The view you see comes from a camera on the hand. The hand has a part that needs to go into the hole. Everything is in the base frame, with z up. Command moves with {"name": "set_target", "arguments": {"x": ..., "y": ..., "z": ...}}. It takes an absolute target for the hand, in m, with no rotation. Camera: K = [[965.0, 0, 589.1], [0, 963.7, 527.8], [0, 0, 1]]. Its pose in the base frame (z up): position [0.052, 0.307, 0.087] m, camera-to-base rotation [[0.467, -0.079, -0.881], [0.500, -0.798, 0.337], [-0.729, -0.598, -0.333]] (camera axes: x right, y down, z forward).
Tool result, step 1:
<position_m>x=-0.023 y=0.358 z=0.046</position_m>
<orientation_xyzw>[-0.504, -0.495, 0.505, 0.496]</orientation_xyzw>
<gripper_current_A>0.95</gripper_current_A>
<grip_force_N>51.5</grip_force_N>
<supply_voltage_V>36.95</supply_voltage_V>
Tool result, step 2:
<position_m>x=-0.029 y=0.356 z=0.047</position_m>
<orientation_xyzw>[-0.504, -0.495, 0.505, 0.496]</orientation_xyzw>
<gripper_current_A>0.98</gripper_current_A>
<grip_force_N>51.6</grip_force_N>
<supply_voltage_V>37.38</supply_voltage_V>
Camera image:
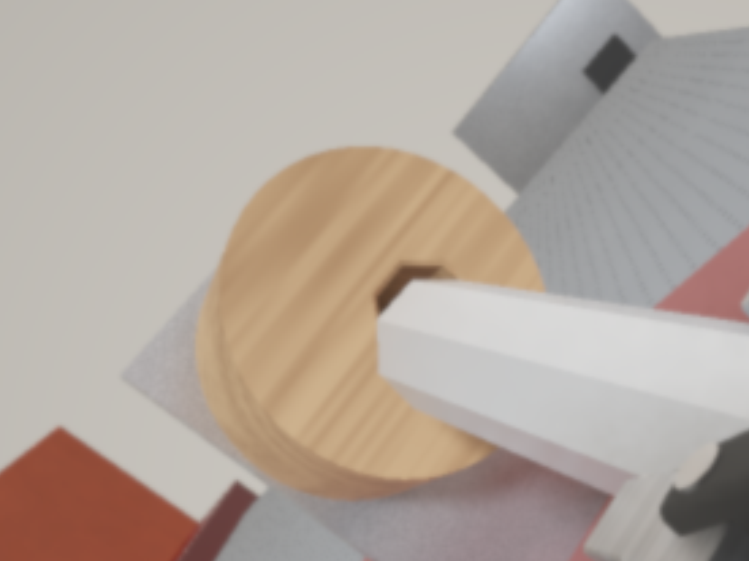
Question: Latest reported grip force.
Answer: 51.6 N

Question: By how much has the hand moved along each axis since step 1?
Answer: x=-0.006 y=-0.002 z=0.001

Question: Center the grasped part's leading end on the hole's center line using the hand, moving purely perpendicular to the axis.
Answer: {"name": "set_target", "arguments": {"x": -0.029, "y": 0.375, "z": 0.048}}

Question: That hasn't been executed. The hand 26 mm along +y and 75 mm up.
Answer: {"name": "set_target", "arguments": {"x": -0.029, "y": 0.382, "z": 0.122}}
